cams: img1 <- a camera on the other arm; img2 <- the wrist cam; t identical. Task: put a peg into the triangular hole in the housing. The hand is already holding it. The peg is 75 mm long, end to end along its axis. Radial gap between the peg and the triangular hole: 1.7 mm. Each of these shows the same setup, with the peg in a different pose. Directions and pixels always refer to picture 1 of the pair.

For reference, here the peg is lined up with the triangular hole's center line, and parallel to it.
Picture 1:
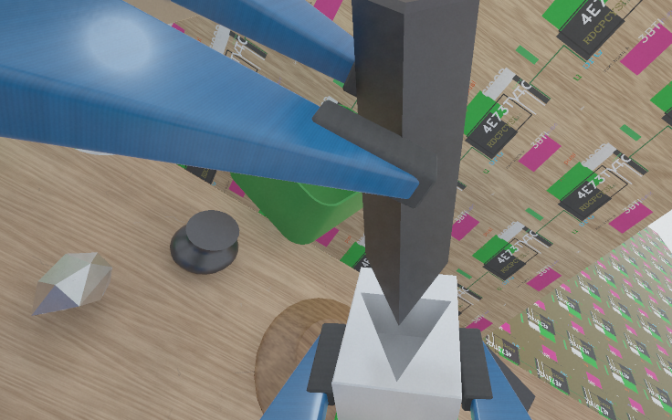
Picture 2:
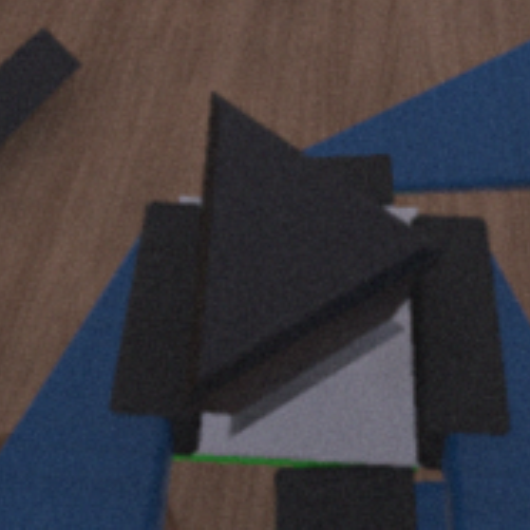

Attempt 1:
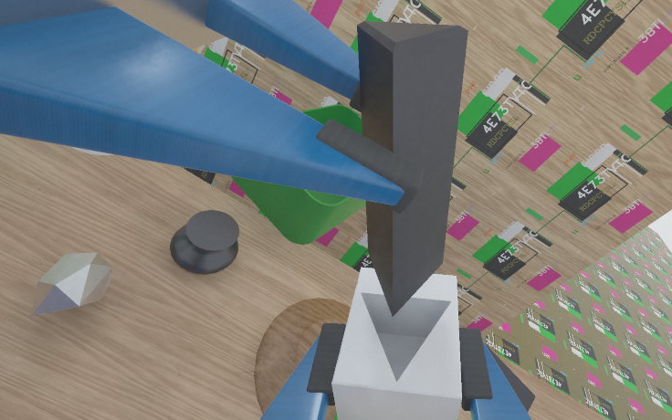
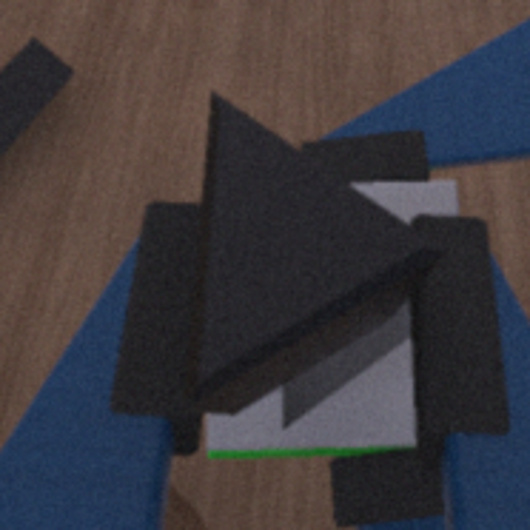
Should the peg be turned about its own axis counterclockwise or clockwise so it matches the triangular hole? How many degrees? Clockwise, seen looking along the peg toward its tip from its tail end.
counterclockwise, 4 deg
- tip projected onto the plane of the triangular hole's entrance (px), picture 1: (400, 301)

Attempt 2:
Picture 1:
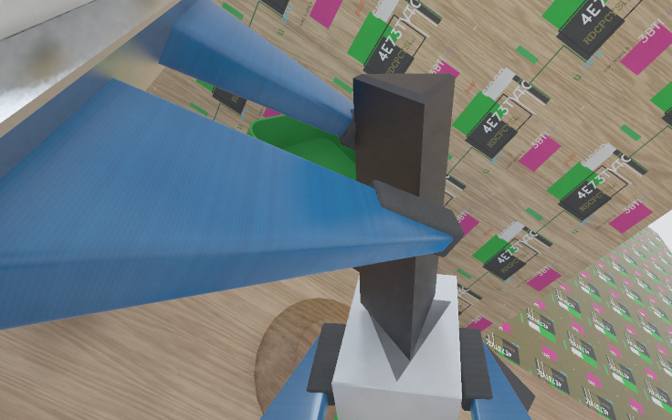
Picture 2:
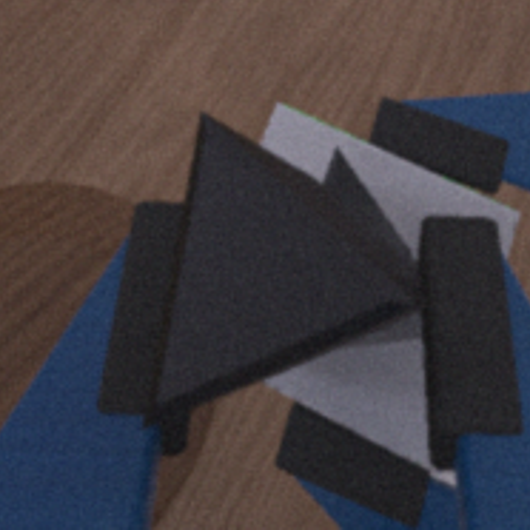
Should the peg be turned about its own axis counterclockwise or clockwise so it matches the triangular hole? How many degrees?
clockwise, 15 deg
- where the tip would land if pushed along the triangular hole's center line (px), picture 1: (401, 321)
